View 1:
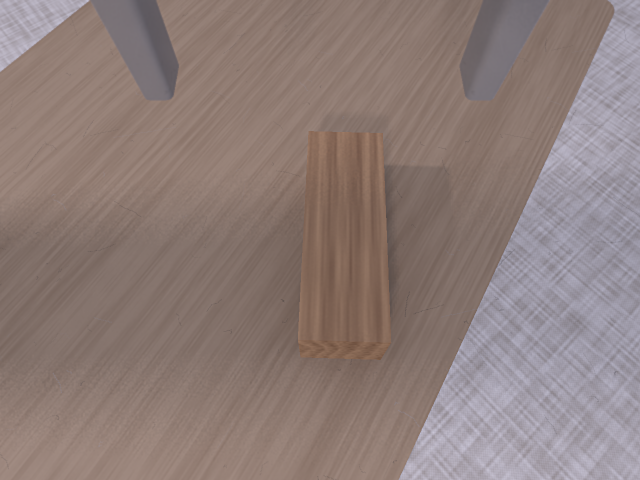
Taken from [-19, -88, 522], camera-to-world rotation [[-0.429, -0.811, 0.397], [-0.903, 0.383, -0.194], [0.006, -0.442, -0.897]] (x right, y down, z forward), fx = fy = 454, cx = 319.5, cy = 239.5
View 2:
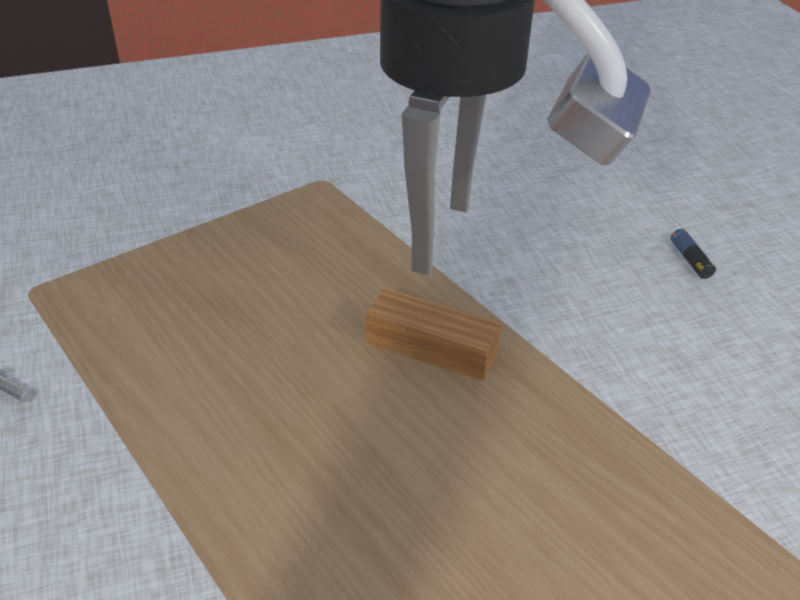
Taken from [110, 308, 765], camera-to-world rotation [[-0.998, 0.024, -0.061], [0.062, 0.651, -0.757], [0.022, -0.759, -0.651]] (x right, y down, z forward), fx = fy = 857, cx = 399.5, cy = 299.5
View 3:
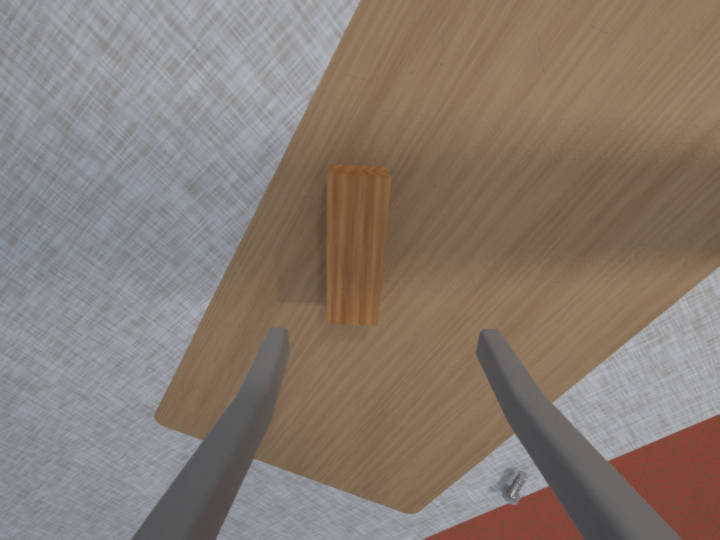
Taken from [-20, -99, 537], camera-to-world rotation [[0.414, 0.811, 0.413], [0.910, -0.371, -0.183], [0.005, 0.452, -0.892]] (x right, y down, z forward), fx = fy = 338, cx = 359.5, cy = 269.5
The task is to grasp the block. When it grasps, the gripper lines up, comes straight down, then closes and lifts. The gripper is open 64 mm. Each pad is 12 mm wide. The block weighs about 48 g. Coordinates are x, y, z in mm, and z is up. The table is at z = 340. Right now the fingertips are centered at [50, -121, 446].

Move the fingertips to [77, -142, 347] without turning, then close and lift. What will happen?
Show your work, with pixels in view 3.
Open fingertips: [310, 283] and [409, 284]
Their height above the table: 7 mm
Way in: clear.
The fingers overlap it by 21 mm from their tips.
Width at the pads: 31 mm
Once gripped, the pads press on it head-on.
Weight: about 48 g
Center of mass: [355, 248], 28 mm horizontally from the middle of where it's gripped
The pads can hold that.
Answer: It's held firmly, and lifts cleanly.

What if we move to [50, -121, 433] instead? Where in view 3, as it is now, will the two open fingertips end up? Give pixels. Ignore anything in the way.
[295, 319] and [466, 320]

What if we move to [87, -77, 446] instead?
[447, 374] and [624, 375]

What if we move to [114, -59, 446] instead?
[513, 407] and [679, 408]

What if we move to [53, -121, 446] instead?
[293, 346] and [480, 347]
